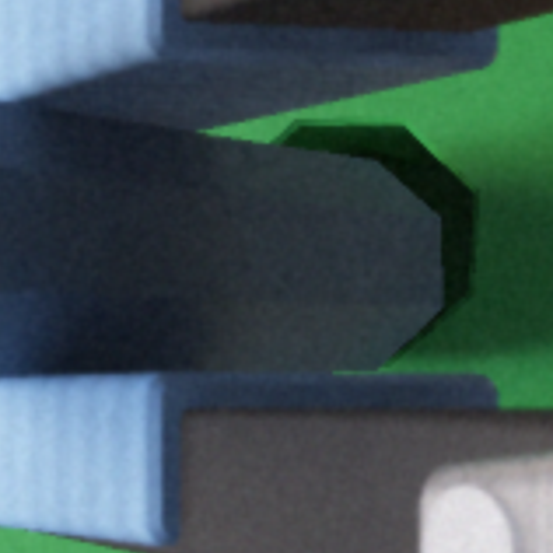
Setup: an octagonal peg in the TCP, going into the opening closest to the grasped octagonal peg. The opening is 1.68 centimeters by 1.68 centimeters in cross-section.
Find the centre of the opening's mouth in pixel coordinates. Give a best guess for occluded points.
(341, 241)
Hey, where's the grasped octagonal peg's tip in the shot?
(332, 267)
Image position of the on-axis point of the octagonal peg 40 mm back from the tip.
(50, 249)
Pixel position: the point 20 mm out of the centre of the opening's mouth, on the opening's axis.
(252, 225)
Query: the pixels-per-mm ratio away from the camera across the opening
14.6
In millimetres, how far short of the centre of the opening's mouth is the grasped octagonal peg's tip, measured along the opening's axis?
3.3 mm
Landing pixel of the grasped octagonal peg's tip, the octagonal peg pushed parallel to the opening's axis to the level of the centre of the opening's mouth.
(345, 269)
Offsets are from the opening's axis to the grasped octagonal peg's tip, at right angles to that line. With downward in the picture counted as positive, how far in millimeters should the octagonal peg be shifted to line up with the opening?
-1.9 mm
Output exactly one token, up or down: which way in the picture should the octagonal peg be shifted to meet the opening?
up
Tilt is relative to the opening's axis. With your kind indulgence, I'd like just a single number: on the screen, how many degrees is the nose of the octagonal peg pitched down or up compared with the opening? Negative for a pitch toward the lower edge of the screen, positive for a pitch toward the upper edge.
+2.0°
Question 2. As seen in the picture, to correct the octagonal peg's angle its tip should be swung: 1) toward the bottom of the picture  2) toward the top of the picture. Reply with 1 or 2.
1
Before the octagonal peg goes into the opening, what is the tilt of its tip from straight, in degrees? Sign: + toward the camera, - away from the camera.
+6.1°
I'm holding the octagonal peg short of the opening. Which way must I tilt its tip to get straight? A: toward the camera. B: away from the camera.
B
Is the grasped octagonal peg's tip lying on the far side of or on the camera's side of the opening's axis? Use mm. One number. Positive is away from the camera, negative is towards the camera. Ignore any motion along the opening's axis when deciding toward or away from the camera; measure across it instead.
-0.7
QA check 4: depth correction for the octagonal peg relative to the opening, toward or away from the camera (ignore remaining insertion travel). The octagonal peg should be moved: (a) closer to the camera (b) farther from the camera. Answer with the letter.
b
